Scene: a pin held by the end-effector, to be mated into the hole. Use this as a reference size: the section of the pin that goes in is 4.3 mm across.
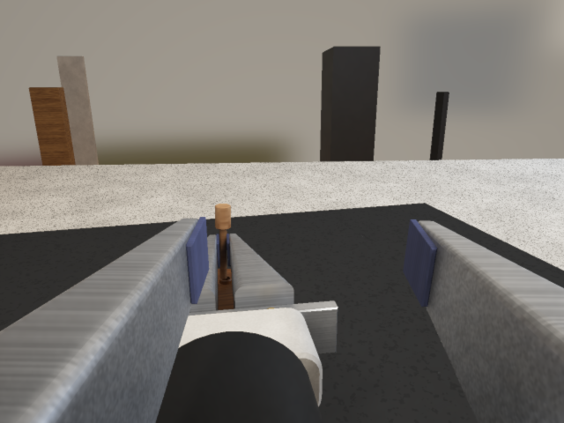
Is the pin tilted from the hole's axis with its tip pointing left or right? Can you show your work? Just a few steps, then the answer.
Tip at (223, 277)
30 mm back along its center line: (223, 231)
If it were straight, that would be at (221, 232)
The difference has a component of 1.9 px right
At about 1.7 px/mm, that's 1.9 / 1.7 = 1.1 mm
Its top leans asin(1.1 / 30) = 2° that way, so its tip points left
=> Left
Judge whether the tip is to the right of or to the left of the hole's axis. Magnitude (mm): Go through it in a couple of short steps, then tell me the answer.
Tip at (223, 277), hole at (225, 278)
Gap along the axis ≈ 1.4 mm
Pushed straight in, it lands at (223, 279)
Its miss has a component of 2.2 px left
Scale that way ≈ 1.63 px/mm
Offset = 2.2 / 1.63 = 1.3 mm
=> 1.3 mm left
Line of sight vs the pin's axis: 64°
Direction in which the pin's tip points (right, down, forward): [-0.03, 0.96, 0.29]
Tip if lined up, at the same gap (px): (225, 276)
